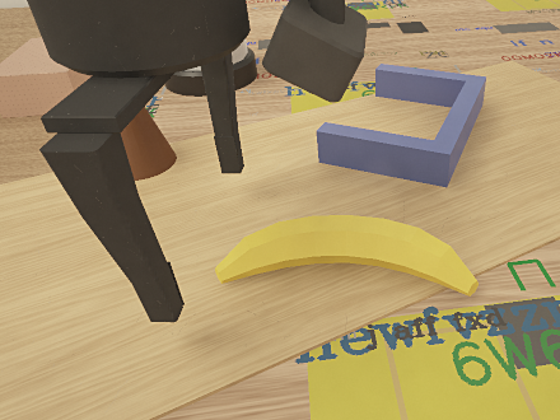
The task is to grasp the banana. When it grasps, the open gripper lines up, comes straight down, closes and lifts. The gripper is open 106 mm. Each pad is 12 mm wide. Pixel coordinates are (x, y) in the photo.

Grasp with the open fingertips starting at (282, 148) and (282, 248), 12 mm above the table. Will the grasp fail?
Yes.
